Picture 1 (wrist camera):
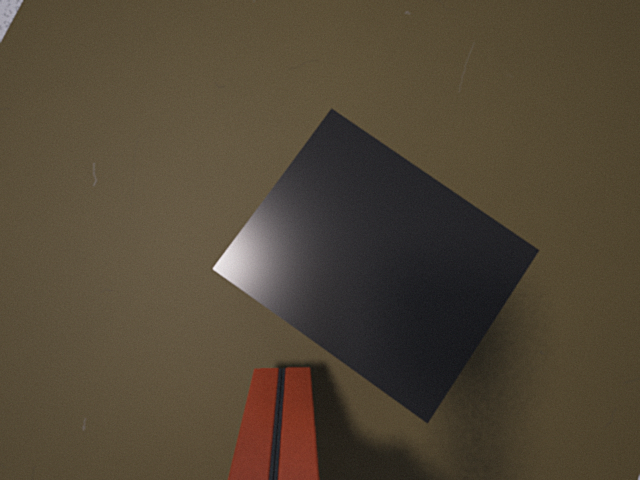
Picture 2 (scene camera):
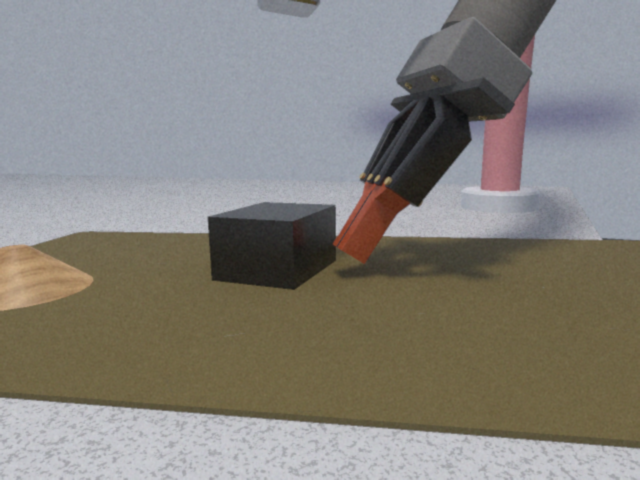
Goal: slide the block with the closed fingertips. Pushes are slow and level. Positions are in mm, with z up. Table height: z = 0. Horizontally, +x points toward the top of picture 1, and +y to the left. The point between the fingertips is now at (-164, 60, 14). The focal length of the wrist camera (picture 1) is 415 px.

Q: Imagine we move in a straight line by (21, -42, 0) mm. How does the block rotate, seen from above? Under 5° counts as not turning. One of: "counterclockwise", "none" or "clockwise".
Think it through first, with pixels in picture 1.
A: The push goes from (283, 388) to (415, 319).
In picture 1, it goes mostly right.
The center of mass is at (368, 263).
The push's line passes below the center of mass.
Pushing right, below the center of mass, turns it counterclockwise.
Answer: counterclockwise

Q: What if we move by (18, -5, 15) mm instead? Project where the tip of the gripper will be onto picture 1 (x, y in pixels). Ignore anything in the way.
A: (298, 336)

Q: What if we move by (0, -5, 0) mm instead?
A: (299, 388)

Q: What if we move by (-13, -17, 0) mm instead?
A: (338, 429)

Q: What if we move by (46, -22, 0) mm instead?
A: (352, 242)
